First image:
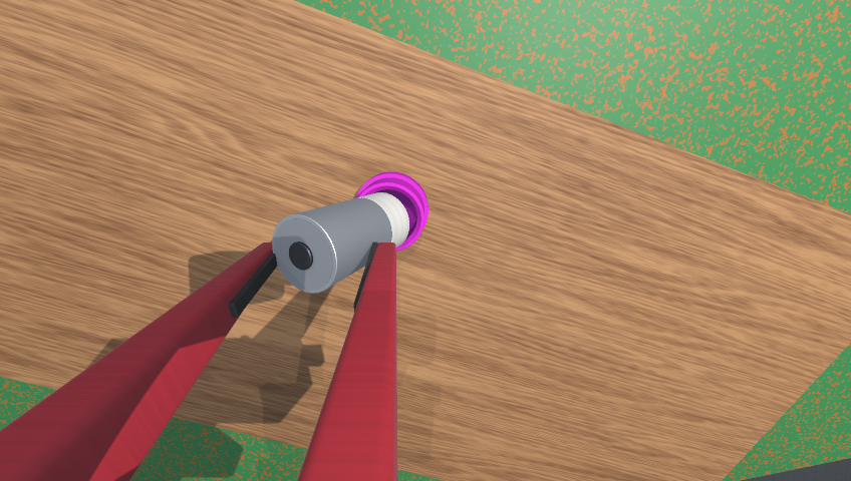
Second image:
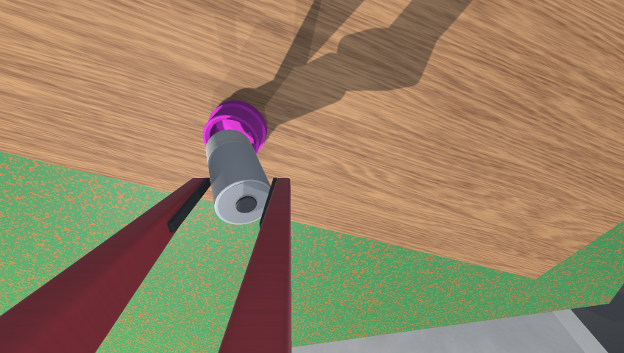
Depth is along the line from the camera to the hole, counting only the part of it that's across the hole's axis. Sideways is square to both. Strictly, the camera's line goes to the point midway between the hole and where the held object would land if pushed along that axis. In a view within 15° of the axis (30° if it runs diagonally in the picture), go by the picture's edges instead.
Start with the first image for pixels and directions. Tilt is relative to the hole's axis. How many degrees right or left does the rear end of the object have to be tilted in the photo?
23° right.

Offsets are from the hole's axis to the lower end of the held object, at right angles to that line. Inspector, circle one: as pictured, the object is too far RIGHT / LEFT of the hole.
Left

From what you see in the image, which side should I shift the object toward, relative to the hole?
The right
